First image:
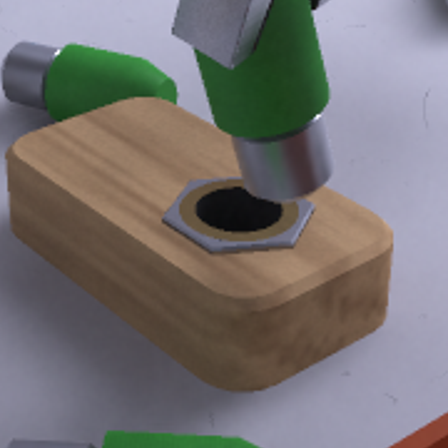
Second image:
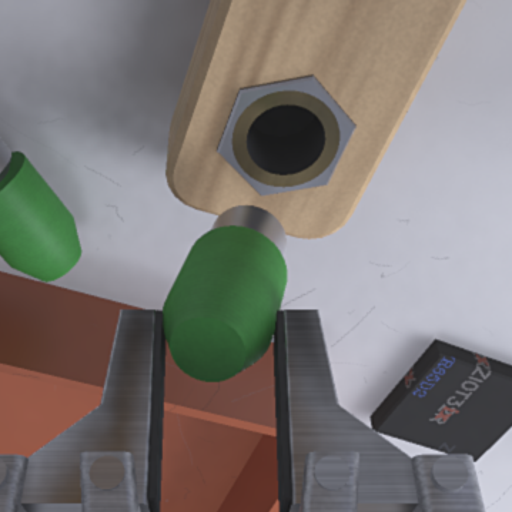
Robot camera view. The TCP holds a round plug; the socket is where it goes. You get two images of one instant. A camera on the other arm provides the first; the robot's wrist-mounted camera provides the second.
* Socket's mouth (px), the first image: (238, 209)
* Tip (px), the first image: (291, 183)
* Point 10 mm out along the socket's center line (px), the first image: (240, 154)
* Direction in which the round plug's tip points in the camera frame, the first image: [0.27, 0.82, 0.50]
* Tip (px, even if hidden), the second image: (250, 236)
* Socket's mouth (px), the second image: (285, 140)
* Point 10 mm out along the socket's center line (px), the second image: (289, 171)
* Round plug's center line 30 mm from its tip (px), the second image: (217, 323)
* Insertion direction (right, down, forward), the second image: [0.00, -0.69, 0.73]
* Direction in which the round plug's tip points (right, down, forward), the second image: [0.19, -0.53, 0.82]
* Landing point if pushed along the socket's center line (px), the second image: (248, 199)
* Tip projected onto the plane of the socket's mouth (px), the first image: (288, 250)
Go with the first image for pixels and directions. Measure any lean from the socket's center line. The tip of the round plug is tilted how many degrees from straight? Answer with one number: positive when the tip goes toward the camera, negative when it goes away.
-5°
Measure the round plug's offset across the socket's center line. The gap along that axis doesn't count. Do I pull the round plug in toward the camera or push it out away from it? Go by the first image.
Push it out away from the camera, 11 mm.
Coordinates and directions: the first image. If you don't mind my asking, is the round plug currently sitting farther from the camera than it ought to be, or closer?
closer
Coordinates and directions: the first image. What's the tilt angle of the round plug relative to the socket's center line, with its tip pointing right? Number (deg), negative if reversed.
+14
